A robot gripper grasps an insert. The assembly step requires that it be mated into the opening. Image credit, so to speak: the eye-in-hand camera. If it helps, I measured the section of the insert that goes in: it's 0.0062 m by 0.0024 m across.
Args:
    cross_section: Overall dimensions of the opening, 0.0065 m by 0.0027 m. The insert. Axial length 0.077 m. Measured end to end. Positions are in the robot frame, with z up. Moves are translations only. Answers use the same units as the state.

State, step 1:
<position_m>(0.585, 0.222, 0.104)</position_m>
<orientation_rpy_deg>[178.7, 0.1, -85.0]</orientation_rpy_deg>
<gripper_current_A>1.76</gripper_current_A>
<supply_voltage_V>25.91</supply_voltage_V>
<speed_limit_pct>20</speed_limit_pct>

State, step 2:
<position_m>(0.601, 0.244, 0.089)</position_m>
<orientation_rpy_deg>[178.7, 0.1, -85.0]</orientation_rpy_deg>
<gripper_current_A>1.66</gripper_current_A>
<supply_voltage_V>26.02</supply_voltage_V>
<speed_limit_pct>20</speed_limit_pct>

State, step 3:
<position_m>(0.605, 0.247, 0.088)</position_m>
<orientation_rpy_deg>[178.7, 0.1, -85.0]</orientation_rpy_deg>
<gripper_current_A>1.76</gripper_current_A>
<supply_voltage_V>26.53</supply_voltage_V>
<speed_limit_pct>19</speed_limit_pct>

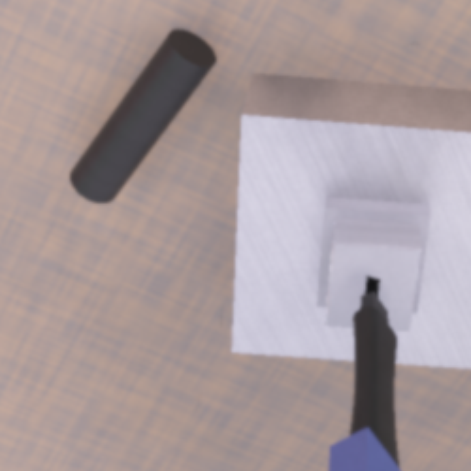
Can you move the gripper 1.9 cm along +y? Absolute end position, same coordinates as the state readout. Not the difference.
(0.605, 0.266, 0.088)

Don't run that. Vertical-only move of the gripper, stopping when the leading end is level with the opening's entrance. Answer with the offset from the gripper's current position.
(0.000, 0.000, -0.009)

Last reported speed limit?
19%

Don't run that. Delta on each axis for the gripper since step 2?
(0.004, 0.003, -0.001)
